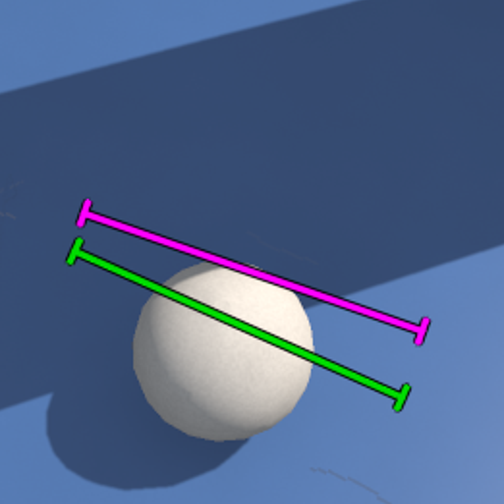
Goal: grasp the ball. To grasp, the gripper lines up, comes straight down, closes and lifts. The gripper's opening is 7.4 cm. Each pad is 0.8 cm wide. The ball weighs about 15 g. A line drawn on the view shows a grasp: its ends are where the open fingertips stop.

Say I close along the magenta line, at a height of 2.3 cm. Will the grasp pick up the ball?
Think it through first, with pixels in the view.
Open fingertips: (84, 213) and (422, 331)
Way in: clear.
The fingers overlap it by 0.8 cm from their tips.
They only catch its edge, so the first finger pushes it aside.
Answer: No.
